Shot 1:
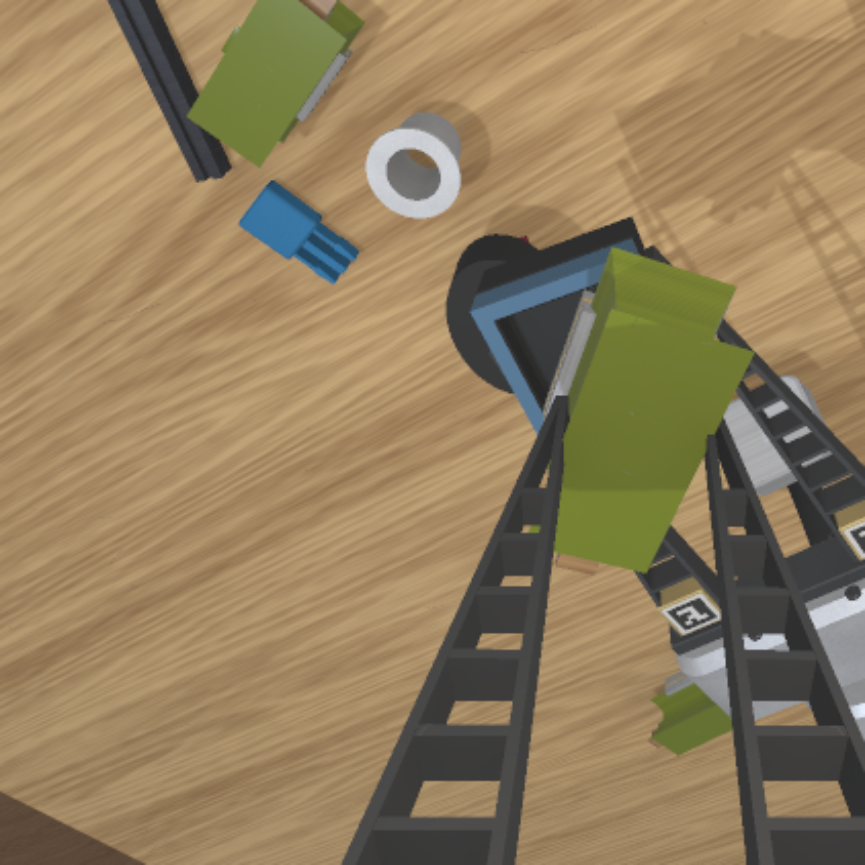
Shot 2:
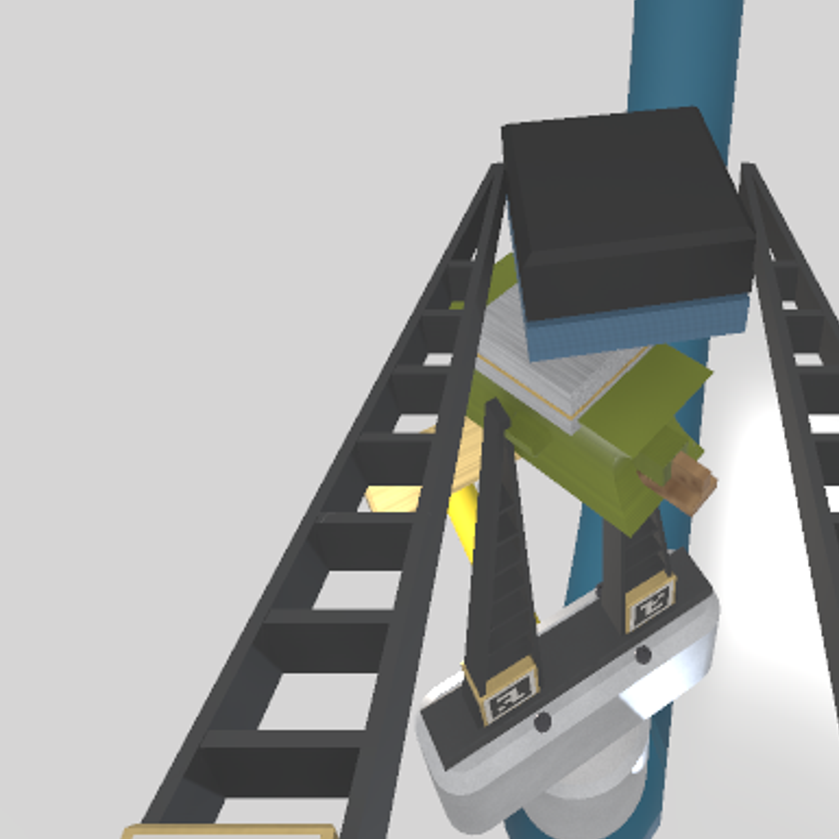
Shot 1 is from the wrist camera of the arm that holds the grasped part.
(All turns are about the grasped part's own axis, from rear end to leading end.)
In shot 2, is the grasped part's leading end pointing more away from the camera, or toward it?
Toward

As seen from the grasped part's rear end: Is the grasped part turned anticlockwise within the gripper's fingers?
No

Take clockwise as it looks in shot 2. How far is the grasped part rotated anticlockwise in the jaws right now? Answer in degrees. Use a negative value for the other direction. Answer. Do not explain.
19

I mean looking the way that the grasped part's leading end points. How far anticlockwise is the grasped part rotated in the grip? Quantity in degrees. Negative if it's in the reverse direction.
-19
